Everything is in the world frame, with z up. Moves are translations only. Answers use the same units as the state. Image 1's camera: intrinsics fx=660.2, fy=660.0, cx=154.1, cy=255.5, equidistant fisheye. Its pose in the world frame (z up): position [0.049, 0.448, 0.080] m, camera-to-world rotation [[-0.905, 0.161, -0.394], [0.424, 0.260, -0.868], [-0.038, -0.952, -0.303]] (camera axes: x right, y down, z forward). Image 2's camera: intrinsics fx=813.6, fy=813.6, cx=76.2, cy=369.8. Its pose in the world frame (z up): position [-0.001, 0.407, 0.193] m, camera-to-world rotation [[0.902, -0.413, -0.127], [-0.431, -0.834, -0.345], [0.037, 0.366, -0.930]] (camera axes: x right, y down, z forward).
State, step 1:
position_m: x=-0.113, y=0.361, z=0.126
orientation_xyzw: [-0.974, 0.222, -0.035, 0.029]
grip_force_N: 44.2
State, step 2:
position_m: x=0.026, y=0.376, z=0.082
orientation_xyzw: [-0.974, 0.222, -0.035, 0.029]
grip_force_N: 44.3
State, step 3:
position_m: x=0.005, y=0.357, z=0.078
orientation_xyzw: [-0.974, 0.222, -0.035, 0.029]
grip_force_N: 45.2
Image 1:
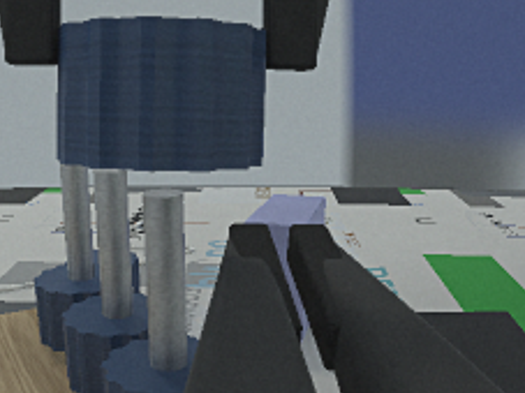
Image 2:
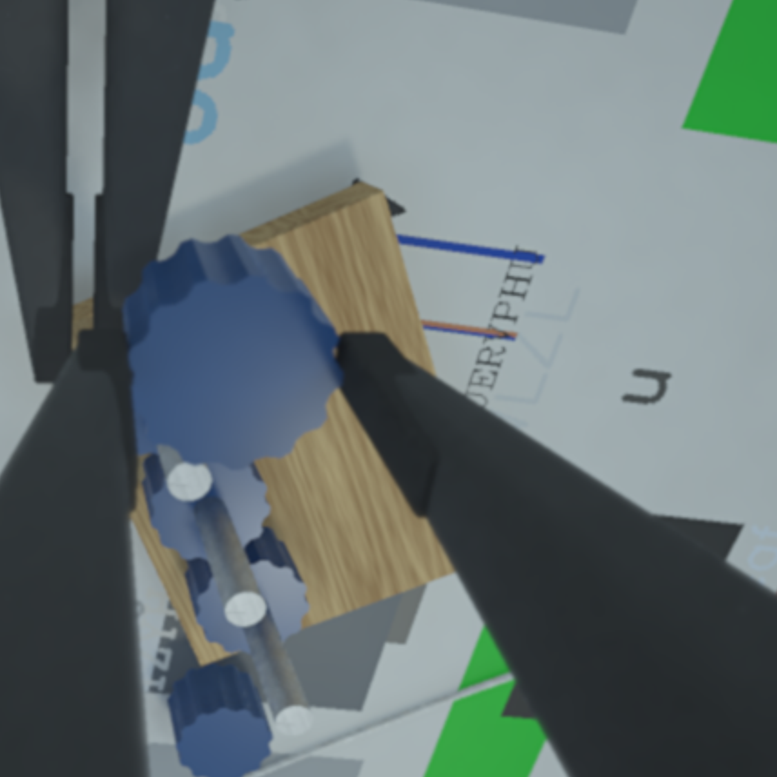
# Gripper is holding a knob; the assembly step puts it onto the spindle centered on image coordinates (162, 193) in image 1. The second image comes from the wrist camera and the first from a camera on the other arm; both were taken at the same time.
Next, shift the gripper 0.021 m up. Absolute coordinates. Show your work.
Now at x=0.005, y=0.357, z=0.078
Move by x=0.000, y=0.000, z=0.021
x: 0.005 + 0.000 = 0.005
y: 0.357 + 0.000 = 0.357
z: 0.078 + 0.021 = 0.099
Answer: x=0.005, y=0.357, z=0.099
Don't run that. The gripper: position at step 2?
x=0.026, y=0.376, z=0.082
